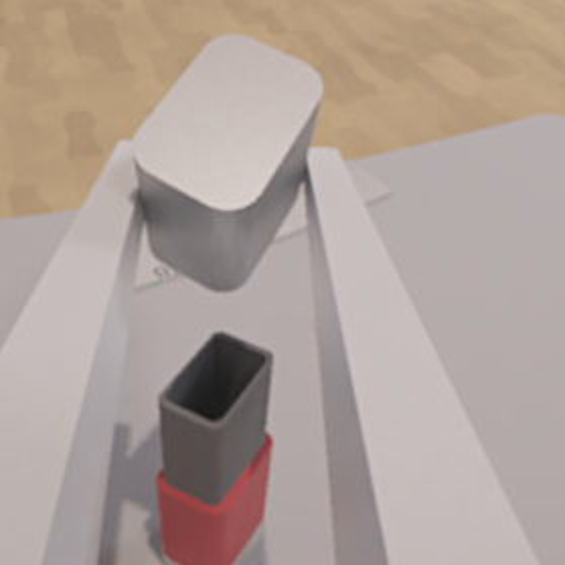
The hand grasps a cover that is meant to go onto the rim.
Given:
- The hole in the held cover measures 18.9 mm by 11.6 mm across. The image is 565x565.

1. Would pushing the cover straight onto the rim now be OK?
Not yet. Swing the cover's top 26 deg to the far side, pivoting on its bottom. Move the cover 1 mm left and 14 mm to the near side. Then push it straight on.
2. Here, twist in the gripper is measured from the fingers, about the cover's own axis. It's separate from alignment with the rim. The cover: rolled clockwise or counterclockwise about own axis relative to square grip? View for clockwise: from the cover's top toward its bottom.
clockwise
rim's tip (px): (217, 377)
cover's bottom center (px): (225, 215)
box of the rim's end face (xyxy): [153, 328, 277, 432]
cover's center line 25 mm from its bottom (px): (230, 126)
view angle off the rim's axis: 39 deg
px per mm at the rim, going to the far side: 4.8
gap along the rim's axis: 22 mm
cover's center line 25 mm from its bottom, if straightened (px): (230, 69)
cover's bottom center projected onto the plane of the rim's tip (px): (222, 313)
